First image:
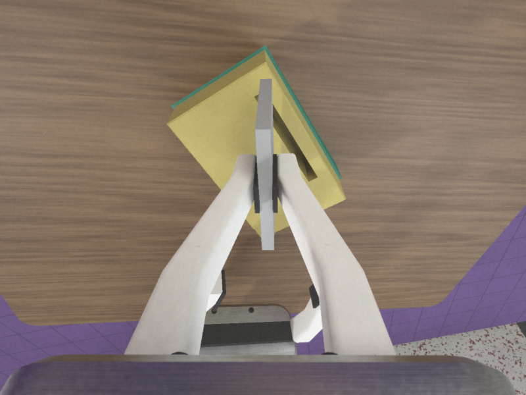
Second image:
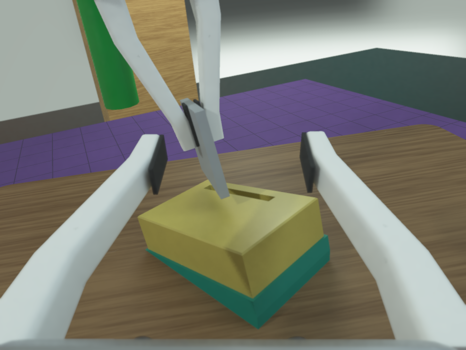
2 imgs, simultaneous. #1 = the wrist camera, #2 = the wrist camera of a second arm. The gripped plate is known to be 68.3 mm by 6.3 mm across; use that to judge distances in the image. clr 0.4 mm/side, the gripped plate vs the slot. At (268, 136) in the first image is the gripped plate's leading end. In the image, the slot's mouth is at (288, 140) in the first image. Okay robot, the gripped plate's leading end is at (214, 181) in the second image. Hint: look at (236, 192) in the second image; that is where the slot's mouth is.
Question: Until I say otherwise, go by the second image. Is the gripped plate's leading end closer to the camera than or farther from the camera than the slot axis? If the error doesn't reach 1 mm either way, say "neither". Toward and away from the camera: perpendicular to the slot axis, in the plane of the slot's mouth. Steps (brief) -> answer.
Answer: The second image: leading end at (214, 181), slot at (236, 192)
The first image: leading end at (268, 136), slot at (288, 140)
Let g be the gap along the axis, d the offset away from the second image's camera, and s the offset to the right in the second image
s ≈ -13.8 mm
In the second image it looks 11.5 mm out along the axis: 0.93 g + 0.37 d + 0.01 s = 11.5
In the first image it looks -4.0 mm out along the axis: 0.45 g - 0.85 d + 0.27 s = -4.0
Solving: g = 10.2 mm, d = 5.7 mm
Final answer: Farther

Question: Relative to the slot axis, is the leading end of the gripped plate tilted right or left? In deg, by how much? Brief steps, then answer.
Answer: Leading end at (214, 181)
50 mm back along its center line: (194, 116)
If it were straight, that would be at (197, 115)
The difference has a component of 3.0 px left
At about 1.45 px/mm, that's 3.0 / 1.45 = 2.1 mm
Its back end leans asin(2.1 / 50) = 2° that way, so its leading end points right
Final answer: Right, 2 degrees

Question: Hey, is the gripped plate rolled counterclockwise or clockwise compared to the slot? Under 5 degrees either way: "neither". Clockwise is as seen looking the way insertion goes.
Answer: Clockwise

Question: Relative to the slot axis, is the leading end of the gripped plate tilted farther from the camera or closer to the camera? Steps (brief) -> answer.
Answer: If it were straight, the gripped plate would be seen about 71° from end-on
It's seen about 69° from end-on
Its back end leans 71 - 69 = 2° closer to the camera, so its leading end points farther from the camera
Final answer: Farther

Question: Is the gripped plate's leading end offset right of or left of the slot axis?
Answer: Left

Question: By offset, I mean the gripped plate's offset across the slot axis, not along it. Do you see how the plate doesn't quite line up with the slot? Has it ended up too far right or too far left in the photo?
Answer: It's ended up too far left.
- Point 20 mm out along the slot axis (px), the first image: (290, 155)
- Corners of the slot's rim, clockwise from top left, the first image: (254, 96), (264, 90), (317, 177), (308, 181)
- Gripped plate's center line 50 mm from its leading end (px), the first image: (266, 186)
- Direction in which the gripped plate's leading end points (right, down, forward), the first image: [0.02, -0.60, 0.80]
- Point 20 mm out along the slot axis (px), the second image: (230, 166)
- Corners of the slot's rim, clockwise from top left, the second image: (203, 188), (209, 184), (275, 196), (268, 201)
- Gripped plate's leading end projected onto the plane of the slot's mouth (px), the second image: (217, 194)
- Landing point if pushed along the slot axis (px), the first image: (267, 129)

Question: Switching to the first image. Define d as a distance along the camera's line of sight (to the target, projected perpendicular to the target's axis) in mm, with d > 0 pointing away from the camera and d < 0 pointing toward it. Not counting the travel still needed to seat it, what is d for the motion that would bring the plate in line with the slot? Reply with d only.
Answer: 9.0

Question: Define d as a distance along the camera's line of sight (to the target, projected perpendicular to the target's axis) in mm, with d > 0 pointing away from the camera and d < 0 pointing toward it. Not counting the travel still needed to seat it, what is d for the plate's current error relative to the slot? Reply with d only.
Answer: -9.0
